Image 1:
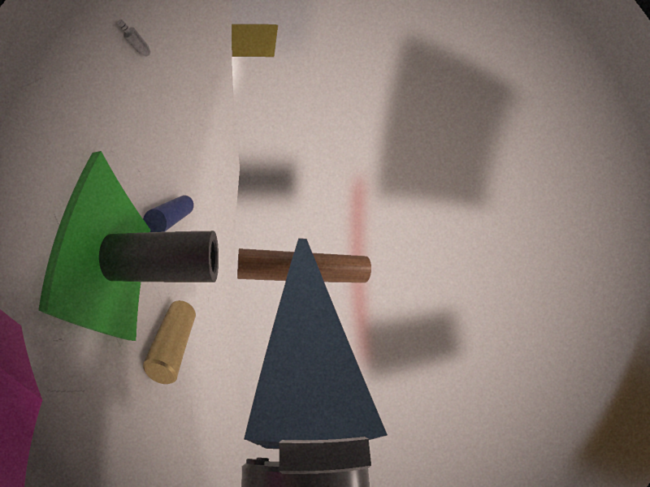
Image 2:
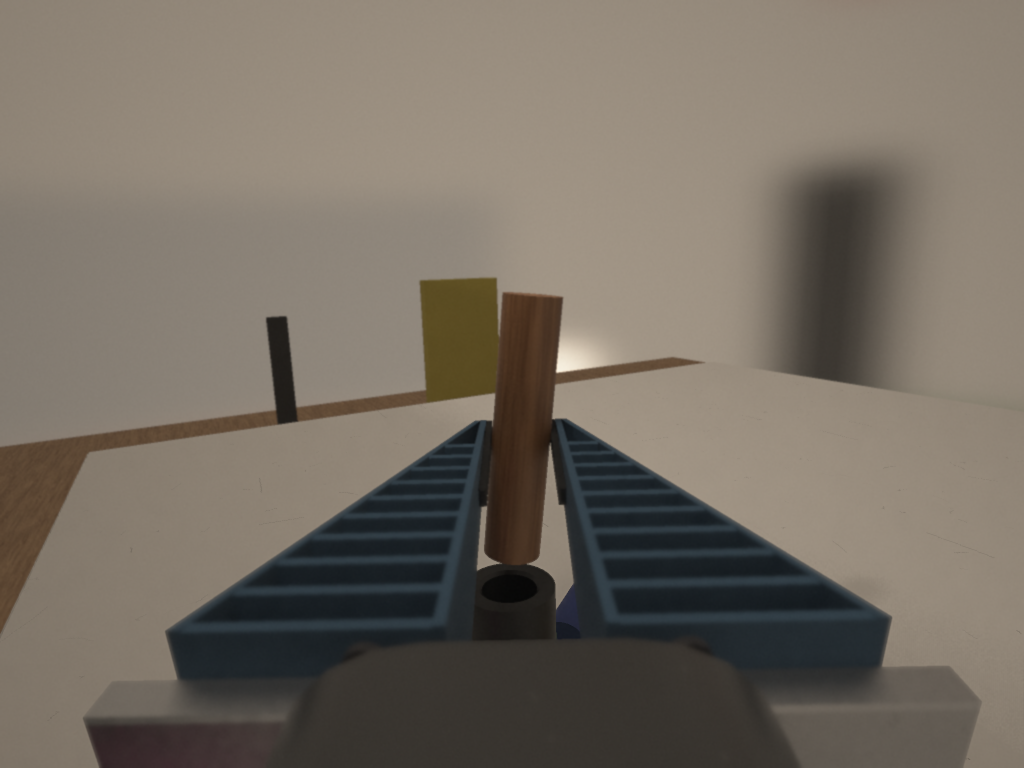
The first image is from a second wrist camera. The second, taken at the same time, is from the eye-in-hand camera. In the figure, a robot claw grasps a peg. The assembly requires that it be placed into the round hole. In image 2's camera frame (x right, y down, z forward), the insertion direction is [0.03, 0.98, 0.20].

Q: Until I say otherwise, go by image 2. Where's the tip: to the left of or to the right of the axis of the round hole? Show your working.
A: Tip at (511, 551), round hole at (509, 585)
Gap along the axis ≈ 12.4 mm
Pushed straight in, it lands at (513, 593)
Its miss has a component of 3.6 px to the right
Scale that way ≈ 3.65 px/mm
Offset = 3.6 / 3.65 = 1.0 mm
Answer: Right
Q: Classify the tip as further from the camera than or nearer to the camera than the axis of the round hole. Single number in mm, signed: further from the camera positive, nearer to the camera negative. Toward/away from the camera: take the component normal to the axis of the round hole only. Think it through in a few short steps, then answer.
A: Image 2: tip at (511, 551), round hole at (509, 585)
Image 1: tip at (238, 263), round hole at (214, 256)
Let g be the gap along the axis, d the offset away from image 2's camera, and s the offset to the right in image 2
s ≈ 1.0 mm
In image 2 it looks 8.7 mm out along the axis: 0.86 g + 0.5 d = 8.7
In image 1 it looks 3.6 mm across the axis (down is positive): -0.72 d + 0.69 s = 3.6
Solving: g = 12.5 mm, d = -4.0 mm
Answer: -4.0
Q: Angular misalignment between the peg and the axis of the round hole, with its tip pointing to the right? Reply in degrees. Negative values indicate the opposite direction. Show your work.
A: Tip at (511, 551)
50 mm back along its center line: (527, 366)
If it were straight, that would be at (506, 365)
The difference has a component of 20.8 px to the right
At about 4.0 px/mm, that's 20.8 / 4.0 = 5.2 mm
Its rear end leans asin(5.2 / 50) = 6° that way, so its tip points to the left
Answer: -6
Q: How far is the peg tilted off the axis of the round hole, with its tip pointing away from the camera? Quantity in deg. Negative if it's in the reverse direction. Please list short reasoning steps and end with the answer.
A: If it were straight, the peg would be seen about 63° from end-on
It's seen about 63° from end-on
Its rear end leans 63 - 63 = 0°
Answer: 0
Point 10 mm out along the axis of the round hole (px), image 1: (233, 256)
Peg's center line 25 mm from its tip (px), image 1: (288, 266)
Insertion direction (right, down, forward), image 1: [-0.98, 0.01, -0.22]
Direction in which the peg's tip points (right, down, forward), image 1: [-0.95, -0.06, -0.29]
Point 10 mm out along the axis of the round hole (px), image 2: (508, 552)
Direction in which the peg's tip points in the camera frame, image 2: [-0.08, 0.98, 0.19]
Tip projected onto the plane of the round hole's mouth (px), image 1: (213, 263)
